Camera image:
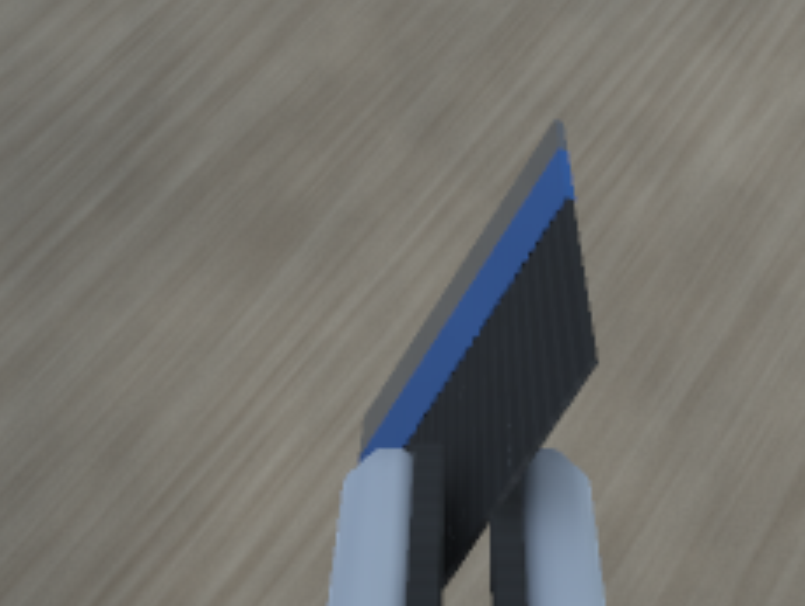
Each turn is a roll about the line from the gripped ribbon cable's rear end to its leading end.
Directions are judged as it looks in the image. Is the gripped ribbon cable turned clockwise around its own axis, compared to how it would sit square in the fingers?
Yes
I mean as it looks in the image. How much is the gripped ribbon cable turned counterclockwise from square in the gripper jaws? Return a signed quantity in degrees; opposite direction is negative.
-30
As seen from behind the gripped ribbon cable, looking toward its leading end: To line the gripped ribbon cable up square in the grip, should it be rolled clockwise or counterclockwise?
Counterclockwise
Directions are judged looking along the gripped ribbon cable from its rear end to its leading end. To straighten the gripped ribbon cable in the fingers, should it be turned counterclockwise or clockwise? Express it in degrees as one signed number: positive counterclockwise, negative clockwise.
30
